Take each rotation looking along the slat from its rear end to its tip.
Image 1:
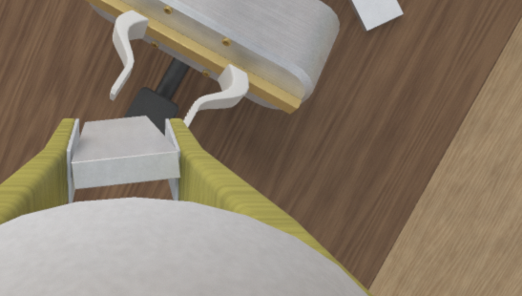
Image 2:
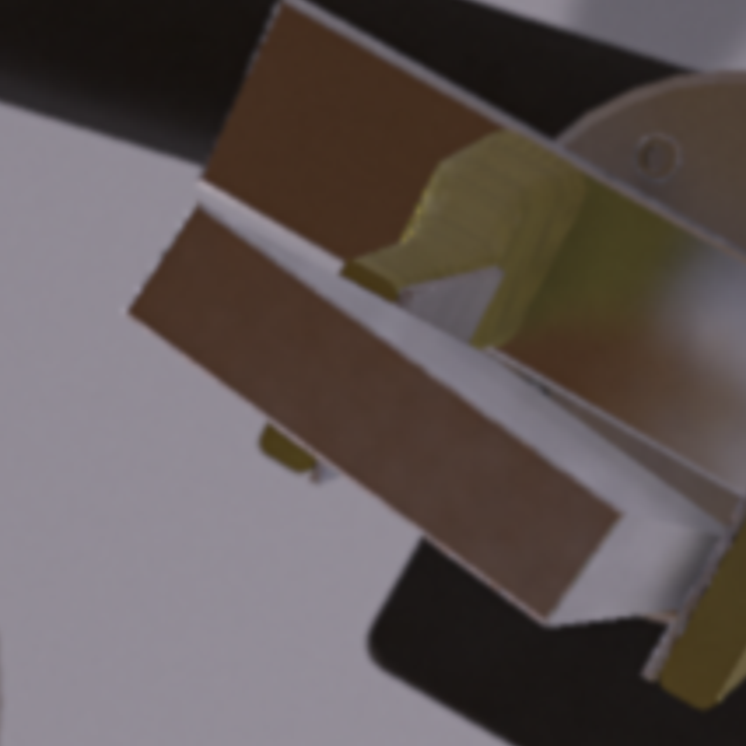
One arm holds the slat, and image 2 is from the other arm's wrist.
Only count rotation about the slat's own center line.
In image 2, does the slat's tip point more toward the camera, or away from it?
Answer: Toward
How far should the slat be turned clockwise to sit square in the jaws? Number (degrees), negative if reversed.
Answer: 6
